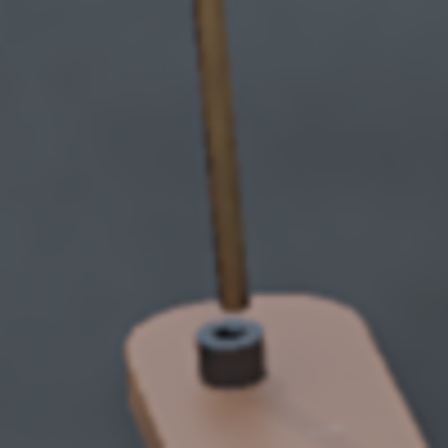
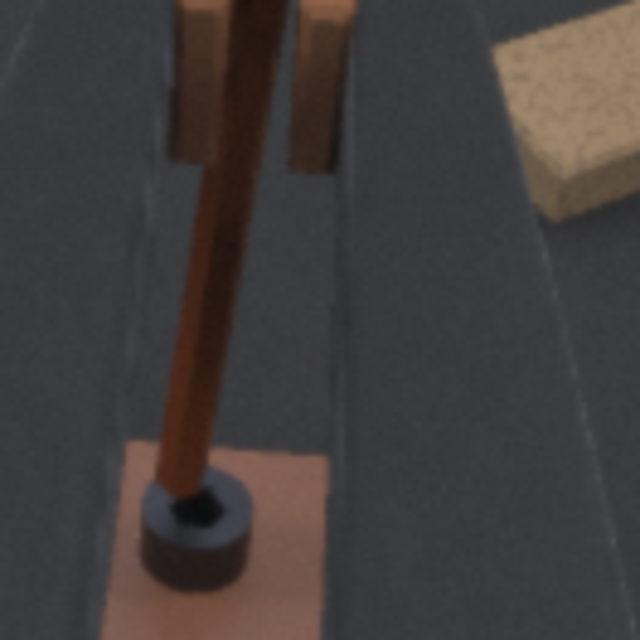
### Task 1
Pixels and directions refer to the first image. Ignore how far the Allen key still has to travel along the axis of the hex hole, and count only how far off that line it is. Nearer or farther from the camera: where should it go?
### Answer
farther

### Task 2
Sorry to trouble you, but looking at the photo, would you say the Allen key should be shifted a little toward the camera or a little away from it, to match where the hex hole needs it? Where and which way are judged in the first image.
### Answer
away

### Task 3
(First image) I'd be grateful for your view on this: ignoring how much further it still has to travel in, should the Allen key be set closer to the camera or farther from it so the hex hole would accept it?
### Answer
farther

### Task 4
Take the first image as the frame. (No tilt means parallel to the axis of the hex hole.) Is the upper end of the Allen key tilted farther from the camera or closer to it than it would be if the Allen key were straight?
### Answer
farther

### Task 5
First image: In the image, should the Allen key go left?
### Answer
Yes
